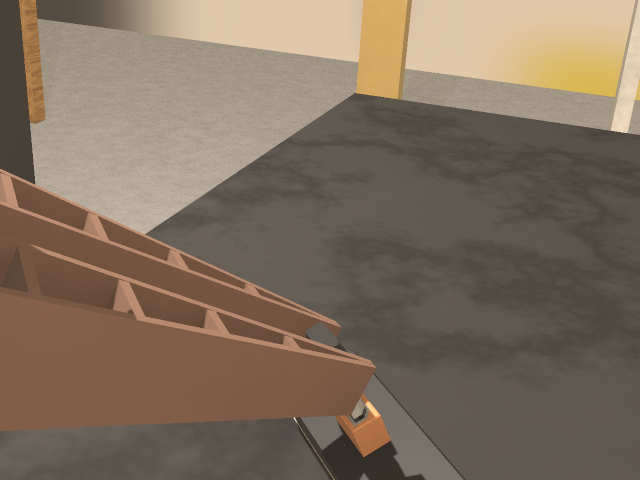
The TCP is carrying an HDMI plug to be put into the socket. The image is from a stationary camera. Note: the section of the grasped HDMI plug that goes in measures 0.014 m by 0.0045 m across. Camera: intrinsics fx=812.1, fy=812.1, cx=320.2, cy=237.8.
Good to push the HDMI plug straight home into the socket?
Yes. It's lined up and straight, so guide it straight in.
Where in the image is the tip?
(350, 402)
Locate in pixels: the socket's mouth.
(352, 404)
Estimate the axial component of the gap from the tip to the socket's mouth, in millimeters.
1.1
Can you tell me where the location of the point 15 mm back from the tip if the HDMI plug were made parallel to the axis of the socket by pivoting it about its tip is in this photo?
(334, 366)
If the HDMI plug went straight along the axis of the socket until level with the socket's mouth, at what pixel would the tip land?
(351, 404)
